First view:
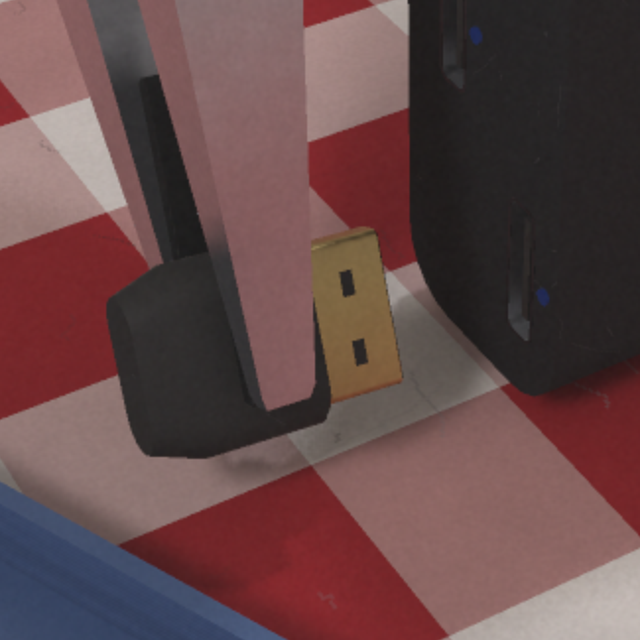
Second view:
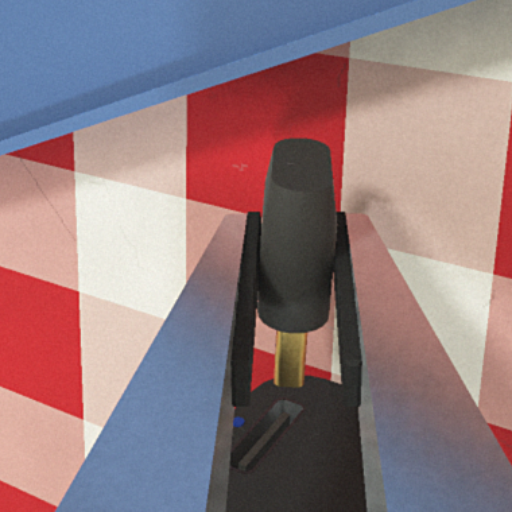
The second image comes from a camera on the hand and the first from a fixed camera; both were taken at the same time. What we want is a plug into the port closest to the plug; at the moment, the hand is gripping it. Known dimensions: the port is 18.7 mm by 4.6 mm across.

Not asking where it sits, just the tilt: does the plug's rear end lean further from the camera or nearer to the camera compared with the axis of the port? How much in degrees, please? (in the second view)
4.4 degrees nearer

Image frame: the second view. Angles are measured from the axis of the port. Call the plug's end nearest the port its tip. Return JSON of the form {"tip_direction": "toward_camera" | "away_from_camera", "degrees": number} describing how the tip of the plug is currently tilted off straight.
{"tip_direction": "away_from_camera", "degrees": 4.4}

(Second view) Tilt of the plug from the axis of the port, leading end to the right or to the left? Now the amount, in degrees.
1.0 degrees left

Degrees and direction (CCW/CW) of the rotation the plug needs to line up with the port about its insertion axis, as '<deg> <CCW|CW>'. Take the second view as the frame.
27.1 CW

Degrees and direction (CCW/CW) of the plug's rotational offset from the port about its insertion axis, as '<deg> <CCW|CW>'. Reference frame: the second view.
27.1 CCW

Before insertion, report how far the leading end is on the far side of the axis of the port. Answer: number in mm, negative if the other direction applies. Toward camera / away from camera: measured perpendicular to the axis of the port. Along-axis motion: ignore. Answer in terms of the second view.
-1.4

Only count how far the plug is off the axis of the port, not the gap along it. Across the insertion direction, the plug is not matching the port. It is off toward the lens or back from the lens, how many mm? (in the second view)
Toward the lens, 1.4 mm.
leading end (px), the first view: [383, 304]
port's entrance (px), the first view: [520, 272]
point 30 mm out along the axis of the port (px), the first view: [292, 360]
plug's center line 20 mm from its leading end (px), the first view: [222, 350]
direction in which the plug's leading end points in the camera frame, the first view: [0.89, -0.25, 0.39]
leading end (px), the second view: [289, 348]
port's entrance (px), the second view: [265, 433]
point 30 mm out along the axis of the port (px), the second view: [272, 262]
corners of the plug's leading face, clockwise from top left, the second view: [276, 312], [303, 314], [303, 389], [273, 387]
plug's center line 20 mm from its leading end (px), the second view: [297, 232]
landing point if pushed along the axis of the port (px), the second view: [285, 439]
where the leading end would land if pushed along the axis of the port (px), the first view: [504, 258]

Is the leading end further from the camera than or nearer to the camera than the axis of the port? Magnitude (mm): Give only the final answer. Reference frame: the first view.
2.6 mm further

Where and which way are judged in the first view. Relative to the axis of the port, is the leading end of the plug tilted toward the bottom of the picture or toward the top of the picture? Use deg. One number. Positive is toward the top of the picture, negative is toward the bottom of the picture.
-4.5
